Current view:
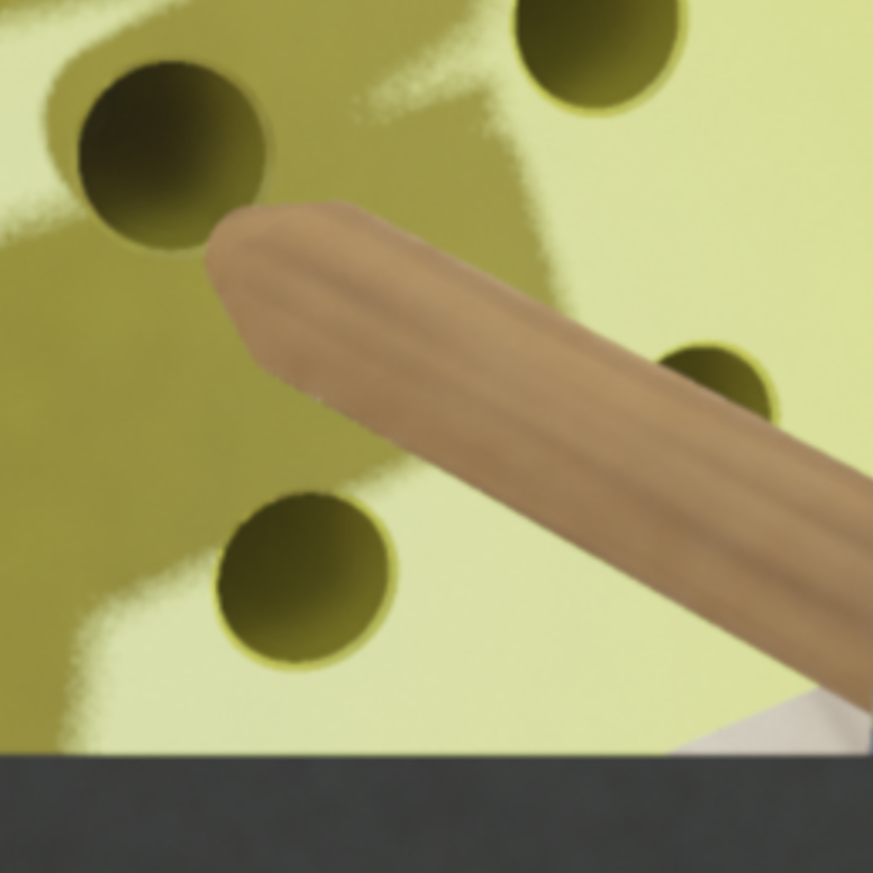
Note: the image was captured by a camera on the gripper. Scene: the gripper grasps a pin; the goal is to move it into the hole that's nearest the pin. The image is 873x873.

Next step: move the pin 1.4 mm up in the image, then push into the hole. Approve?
No. Swing the pin's rear end 19.8 degrees left and 12.5 degrees up in the image, pivoting on its tip. Then make that move, and slide it straight in.
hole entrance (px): [175, 157]
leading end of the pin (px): [241, 249]
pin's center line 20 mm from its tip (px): [733, 519]
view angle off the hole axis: 20.5 degrees
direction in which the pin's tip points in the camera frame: [-0.78, -0.43, 0.46]
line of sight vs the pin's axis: 45.7 degrees
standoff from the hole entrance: 6.9 mm
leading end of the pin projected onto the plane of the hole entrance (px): [167, 202]
